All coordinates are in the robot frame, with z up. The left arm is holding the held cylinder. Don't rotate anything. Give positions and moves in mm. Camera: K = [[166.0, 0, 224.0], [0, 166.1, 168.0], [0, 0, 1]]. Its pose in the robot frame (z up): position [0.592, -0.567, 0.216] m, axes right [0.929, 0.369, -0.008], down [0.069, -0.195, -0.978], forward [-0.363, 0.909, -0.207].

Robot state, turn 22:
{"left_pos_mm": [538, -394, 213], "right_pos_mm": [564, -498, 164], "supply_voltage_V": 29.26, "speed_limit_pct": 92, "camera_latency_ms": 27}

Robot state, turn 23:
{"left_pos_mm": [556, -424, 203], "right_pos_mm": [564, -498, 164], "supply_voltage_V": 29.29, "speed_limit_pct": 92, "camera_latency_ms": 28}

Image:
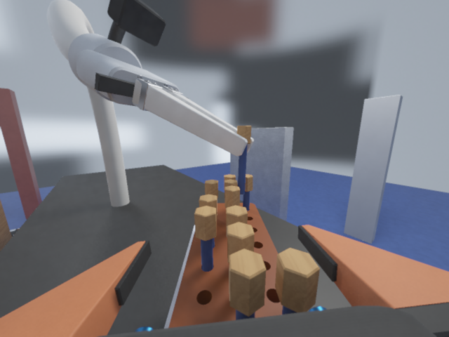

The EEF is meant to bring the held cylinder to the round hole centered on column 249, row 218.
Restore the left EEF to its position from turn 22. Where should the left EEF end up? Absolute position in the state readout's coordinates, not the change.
[538, -394, 213]
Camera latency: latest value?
28 ms
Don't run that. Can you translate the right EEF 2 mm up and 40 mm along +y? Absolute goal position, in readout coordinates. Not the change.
[564, -458, 166]
